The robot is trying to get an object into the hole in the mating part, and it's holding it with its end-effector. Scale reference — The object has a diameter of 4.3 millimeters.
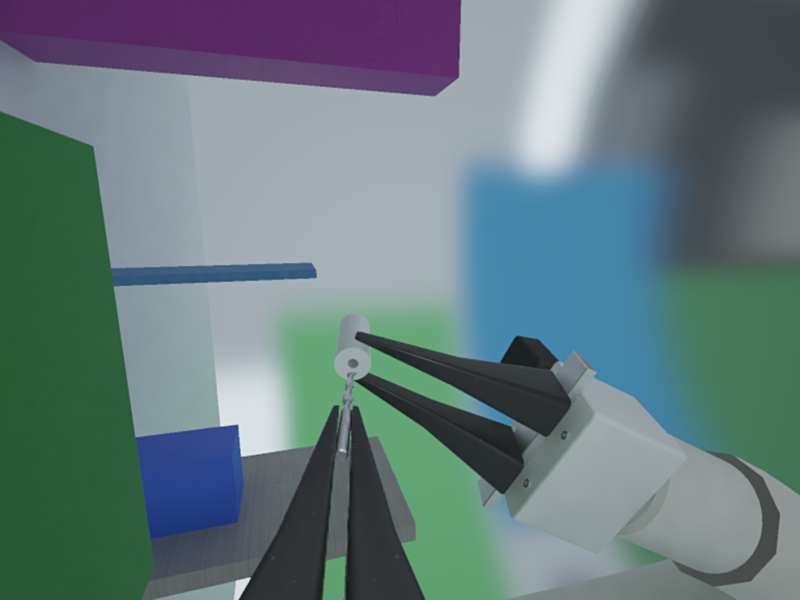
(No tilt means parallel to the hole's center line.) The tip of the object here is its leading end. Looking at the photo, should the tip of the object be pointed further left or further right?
It should be pointed further left.
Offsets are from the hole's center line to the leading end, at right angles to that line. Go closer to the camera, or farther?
Farther.
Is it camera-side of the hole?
Yes.
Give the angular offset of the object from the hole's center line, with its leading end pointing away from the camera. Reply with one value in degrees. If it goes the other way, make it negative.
3
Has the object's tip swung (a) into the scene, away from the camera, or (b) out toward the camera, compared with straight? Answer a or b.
a
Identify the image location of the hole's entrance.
[352, 364]
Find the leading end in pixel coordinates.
[351, 373]
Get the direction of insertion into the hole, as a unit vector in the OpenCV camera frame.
[-0.09, -0.35, 0.93]
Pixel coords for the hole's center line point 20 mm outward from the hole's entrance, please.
[351, 386]
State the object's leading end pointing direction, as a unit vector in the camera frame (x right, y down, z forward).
[-0.05, -0.30, 0.95]
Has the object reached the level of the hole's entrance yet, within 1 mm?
No
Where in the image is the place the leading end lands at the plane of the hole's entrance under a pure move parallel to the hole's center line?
[352, 349]
